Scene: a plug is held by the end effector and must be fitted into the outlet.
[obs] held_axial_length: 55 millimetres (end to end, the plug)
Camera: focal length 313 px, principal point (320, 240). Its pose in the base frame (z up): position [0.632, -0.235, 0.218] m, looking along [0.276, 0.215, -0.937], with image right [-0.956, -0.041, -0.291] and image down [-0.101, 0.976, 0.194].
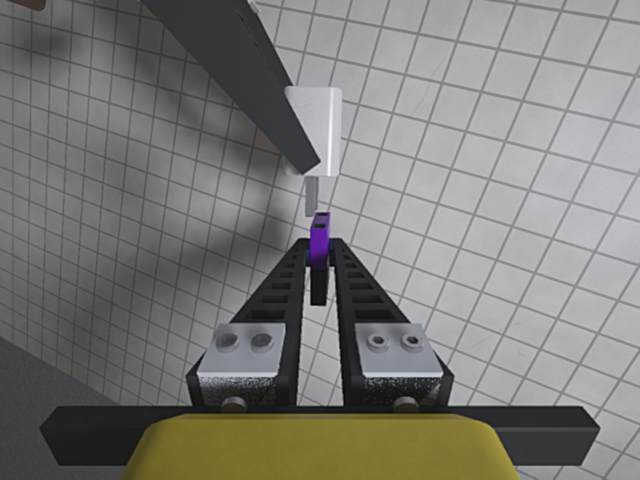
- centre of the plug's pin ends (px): (312, 212)
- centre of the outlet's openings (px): (321, 219)
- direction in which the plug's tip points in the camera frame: [-0.03, 0.97, 0.24]
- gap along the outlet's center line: 2 mm
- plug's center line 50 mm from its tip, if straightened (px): (311, 105)
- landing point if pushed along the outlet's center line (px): (312, 217)
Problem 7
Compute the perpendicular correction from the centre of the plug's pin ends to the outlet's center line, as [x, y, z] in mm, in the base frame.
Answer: [-5.9, 0.4, 3.5]
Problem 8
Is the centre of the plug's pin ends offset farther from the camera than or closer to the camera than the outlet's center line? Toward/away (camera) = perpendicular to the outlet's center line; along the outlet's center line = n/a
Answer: farther
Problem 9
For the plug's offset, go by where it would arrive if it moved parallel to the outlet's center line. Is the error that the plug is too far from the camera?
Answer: Yes
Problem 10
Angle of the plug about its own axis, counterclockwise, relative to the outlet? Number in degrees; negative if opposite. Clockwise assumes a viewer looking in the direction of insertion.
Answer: 0
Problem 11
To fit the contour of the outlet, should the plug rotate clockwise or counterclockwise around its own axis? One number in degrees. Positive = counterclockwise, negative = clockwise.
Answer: 0
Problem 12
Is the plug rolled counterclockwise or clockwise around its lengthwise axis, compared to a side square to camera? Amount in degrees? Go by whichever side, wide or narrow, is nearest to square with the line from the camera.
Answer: clockwise, 5 deg
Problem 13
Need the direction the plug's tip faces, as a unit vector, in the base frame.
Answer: [0.00, 1.00, -0.03]
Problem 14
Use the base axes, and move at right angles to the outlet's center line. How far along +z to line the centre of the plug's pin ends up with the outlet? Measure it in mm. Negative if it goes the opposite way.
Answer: 3
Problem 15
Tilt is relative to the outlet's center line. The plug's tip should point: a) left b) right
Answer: b
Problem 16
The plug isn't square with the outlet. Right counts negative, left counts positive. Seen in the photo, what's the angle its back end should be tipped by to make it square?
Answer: 2°
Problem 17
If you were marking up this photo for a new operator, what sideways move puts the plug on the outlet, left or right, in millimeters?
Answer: Right, 5 mm
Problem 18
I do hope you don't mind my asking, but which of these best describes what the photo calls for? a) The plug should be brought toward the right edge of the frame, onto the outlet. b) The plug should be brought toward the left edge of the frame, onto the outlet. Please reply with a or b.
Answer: a
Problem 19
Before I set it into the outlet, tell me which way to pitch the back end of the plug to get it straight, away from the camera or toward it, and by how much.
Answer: Toward the camera by 5°
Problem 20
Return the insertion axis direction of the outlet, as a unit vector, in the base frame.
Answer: [0.00, 0.99, -0.12]
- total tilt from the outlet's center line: 5 deg
